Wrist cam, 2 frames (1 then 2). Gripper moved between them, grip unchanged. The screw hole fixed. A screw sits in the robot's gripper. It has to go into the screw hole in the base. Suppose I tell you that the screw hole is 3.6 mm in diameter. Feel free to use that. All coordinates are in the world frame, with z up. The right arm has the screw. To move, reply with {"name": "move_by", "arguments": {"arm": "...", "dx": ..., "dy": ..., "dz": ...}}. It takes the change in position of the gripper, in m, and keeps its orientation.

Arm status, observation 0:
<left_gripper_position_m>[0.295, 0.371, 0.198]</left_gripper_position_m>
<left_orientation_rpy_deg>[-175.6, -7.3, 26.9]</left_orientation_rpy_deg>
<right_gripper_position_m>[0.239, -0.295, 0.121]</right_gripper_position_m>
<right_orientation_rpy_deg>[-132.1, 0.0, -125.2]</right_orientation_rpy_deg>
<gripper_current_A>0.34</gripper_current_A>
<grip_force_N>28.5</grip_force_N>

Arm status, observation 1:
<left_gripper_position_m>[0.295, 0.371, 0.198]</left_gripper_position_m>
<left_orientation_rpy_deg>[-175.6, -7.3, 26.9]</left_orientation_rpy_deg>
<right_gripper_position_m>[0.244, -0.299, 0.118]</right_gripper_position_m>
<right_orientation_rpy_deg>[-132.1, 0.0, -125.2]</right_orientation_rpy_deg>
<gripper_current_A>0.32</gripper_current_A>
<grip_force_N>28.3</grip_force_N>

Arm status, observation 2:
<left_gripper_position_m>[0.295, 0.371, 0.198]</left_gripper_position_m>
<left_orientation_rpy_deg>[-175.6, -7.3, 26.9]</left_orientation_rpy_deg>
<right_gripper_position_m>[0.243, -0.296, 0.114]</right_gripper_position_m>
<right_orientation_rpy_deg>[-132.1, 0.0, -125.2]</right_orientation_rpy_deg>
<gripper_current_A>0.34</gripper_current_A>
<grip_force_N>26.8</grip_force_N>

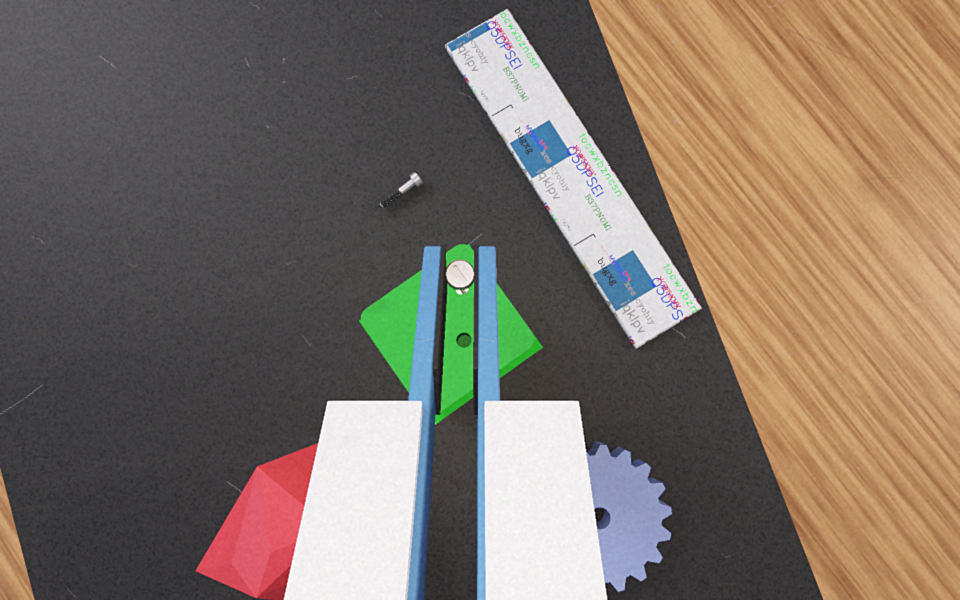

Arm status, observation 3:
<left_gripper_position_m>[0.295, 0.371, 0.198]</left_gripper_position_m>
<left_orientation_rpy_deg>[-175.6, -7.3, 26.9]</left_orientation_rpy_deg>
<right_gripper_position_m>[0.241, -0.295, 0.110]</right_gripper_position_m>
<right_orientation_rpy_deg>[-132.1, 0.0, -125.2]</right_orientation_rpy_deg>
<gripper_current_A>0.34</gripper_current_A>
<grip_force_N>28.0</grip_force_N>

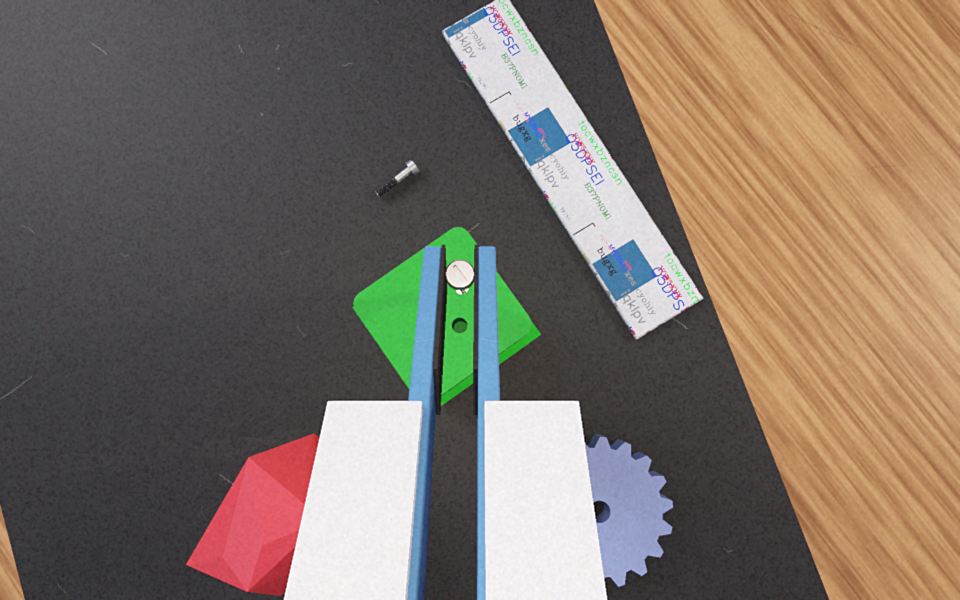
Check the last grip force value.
28.0 N
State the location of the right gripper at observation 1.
[0.244, -0.299, 0.118]
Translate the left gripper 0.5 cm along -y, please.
{"name": "move_by", "arguments": {"arm": "left", "dx": 0.000, "dy": -0.005, "dz": 0.000}}
